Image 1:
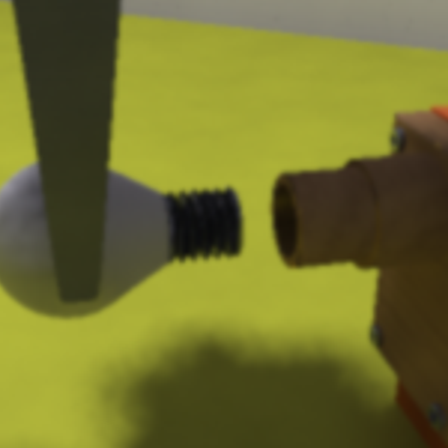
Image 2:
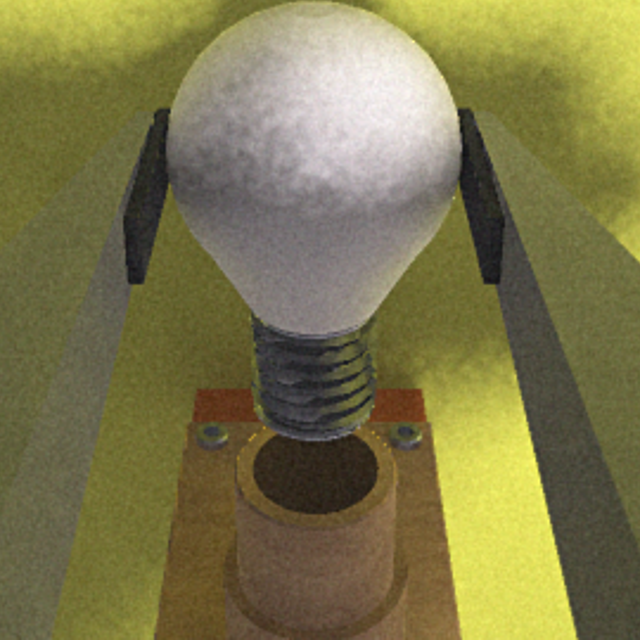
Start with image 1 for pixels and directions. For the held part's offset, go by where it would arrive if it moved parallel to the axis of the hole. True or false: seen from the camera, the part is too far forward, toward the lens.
True
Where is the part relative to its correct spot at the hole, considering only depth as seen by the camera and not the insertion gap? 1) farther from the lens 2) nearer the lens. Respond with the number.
2
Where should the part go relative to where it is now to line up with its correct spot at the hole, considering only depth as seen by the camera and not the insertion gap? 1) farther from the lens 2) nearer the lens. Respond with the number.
1
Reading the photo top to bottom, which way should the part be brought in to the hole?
Toward the bottom
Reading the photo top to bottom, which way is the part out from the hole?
Toward the top
